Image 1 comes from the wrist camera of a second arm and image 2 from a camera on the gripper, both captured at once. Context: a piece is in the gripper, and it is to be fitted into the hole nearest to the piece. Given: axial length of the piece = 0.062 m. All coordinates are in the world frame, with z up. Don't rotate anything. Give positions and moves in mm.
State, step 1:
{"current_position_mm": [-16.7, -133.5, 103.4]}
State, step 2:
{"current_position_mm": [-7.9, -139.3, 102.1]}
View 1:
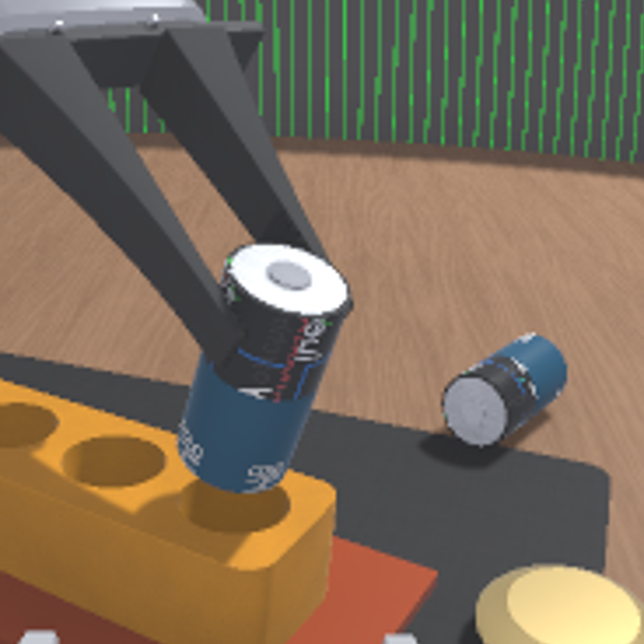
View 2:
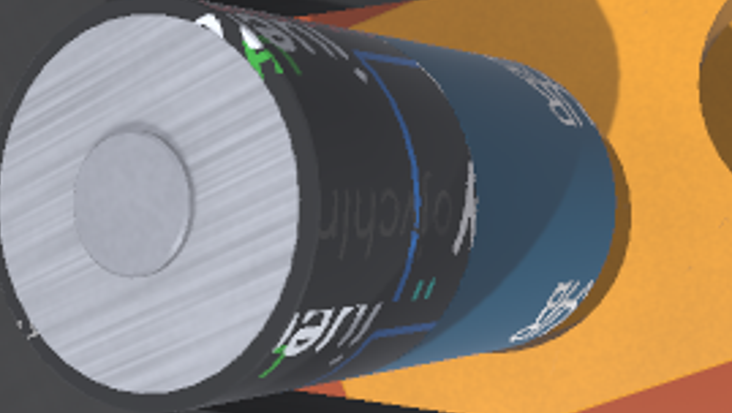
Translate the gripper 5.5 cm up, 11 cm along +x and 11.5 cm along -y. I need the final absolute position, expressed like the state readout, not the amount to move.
[102.1, -254.3, 157.1]
